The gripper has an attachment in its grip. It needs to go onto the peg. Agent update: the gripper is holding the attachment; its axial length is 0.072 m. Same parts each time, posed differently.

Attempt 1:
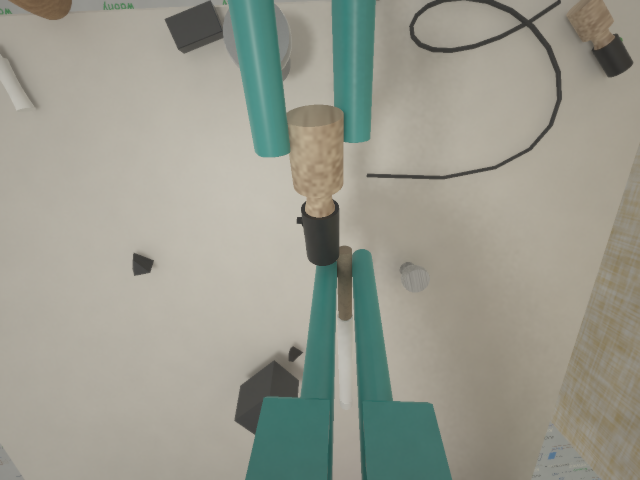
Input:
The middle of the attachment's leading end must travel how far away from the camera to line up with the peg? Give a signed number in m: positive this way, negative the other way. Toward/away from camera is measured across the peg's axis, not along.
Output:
0.0059
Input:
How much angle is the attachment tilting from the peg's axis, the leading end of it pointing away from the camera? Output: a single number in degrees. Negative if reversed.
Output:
11

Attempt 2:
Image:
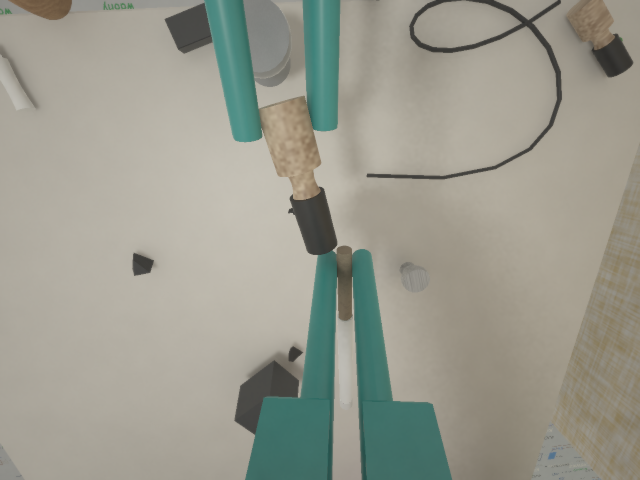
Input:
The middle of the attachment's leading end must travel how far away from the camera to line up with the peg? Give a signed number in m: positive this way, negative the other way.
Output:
0.0018
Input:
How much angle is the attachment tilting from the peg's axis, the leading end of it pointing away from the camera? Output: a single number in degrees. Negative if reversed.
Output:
-2

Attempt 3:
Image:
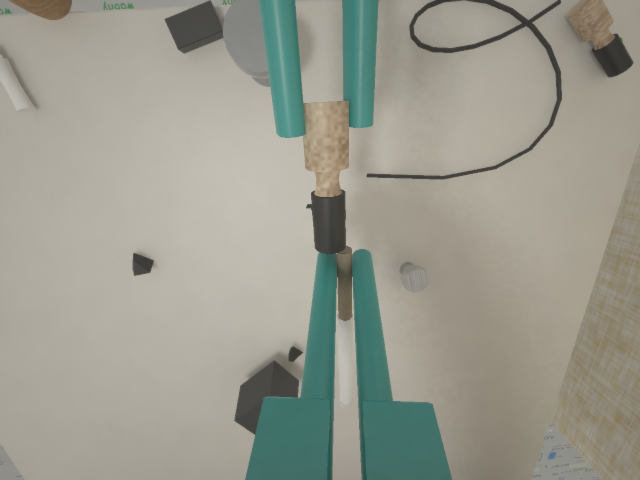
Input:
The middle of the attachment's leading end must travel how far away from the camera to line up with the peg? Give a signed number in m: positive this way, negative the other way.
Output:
-0.0014
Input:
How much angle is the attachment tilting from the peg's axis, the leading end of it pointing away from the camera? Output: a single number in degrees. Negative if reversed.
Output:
-6

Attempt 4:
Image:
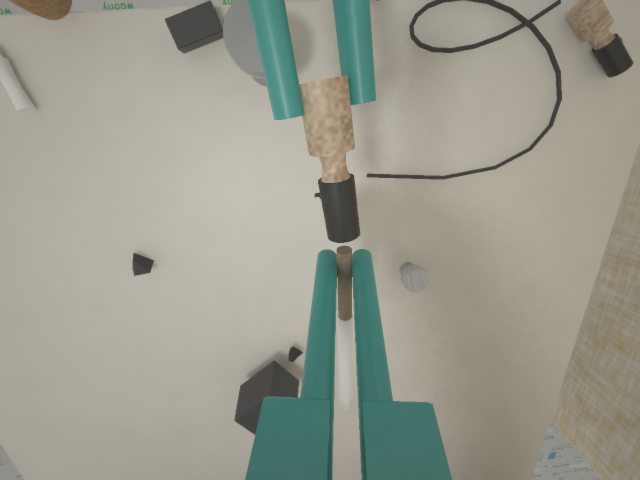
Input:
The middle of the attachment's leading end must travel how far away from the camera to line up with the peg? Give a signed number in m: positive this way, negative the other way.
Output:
0.0013
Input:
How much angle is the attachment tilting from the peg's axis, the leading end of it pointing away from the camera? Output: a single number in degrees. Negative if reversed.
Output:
-5

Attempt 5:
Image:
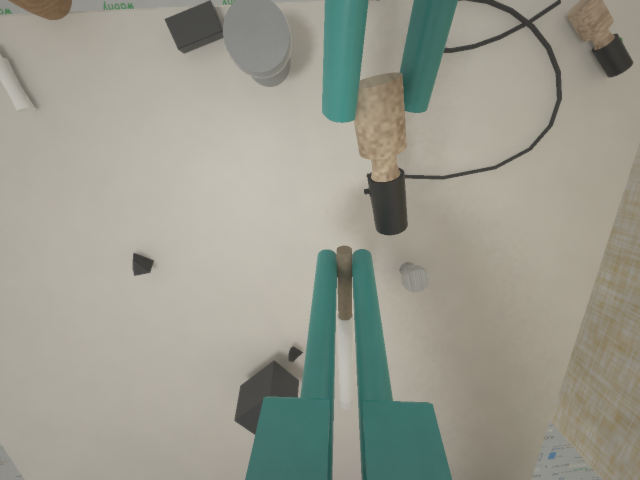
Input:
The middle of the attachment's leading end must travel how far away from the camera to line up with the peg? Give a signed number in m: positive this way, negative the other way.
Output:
-0.0104
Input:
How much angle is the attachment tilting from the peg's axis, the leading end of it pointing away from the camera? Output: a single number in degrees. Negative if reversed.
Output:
6

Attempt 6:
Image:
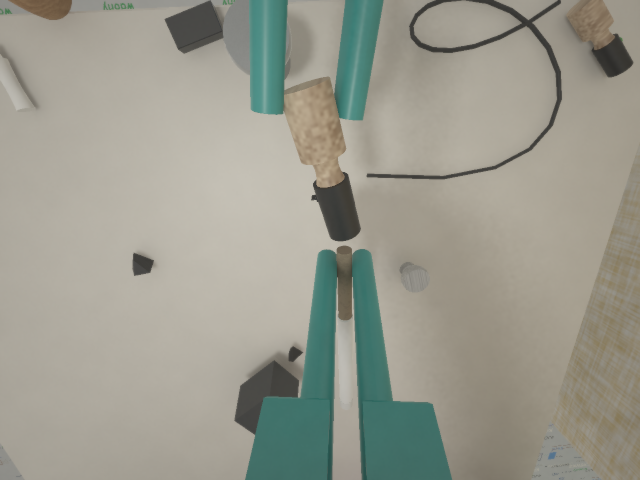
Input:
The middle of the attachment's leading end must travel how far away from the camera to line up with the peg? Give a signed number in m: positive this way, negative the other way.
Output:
-0.0019
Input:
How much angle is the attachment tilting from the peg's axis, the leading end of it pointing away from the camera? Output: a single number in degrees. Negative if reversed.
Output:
4

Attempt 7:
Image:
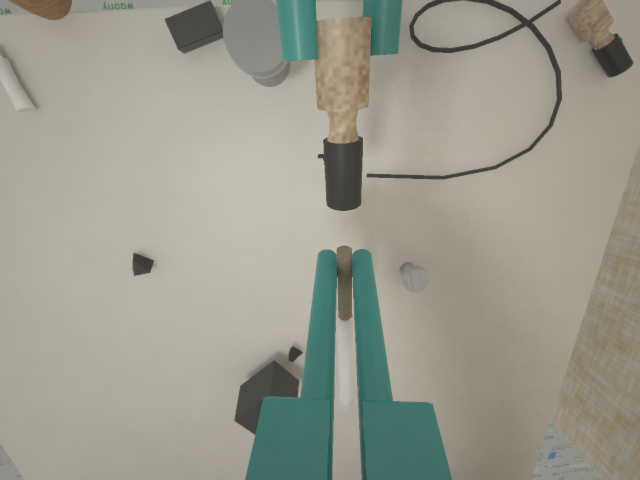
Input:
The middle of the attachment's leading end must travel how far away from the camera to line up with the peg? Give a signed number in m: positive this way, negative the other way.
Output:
0.0000
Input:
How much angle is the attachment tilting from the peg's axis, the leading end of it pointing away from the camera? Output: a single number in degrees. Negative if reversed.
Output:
0

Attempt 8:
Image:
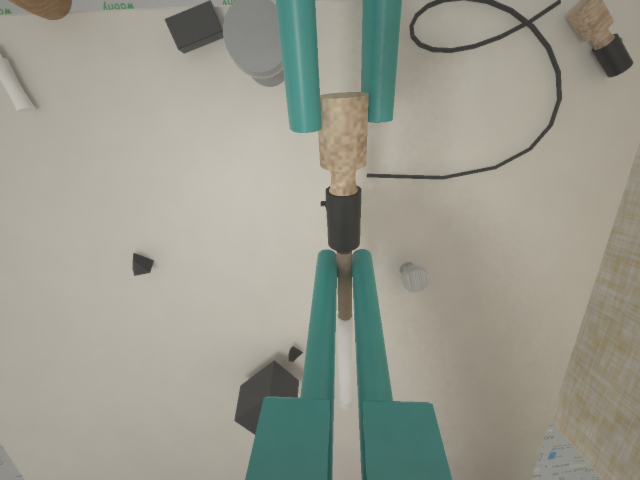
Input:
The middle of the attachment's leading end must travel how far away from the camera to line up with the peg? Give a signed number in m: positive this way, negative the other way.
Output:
-0.0001
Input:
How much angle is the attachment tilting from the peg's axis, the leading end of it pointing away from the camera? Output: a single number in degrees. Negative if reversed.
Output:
0
